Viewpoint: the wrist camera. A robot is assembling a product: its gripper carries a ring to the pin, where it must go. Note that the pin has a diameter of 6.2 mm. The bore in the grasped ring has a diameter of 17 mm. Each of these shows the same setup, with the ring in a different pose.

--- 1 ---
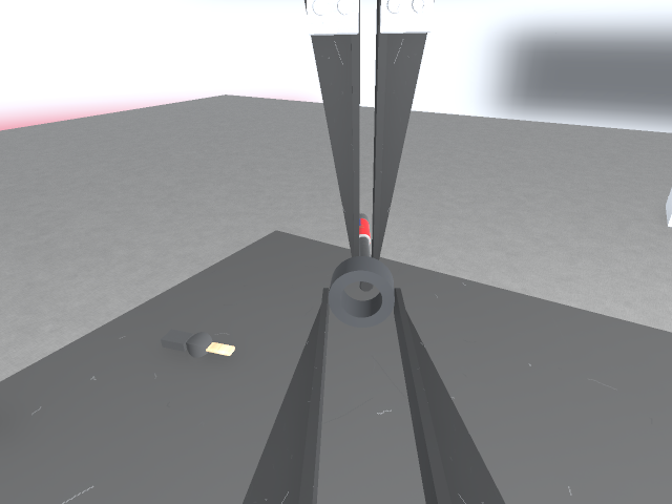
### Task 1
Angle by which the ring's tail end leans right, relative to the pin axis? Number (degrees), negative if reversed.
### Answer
-3.5

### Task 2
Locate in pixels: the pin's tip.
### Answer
(366, 285)

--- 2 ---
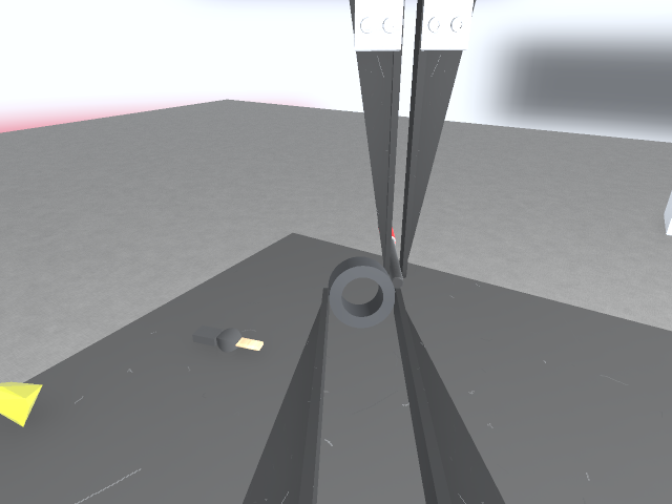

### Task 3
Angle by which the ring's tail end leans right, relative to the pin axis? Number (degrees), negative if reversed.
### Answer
5.4

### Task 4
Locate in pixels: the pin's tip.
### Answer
(397, 283)
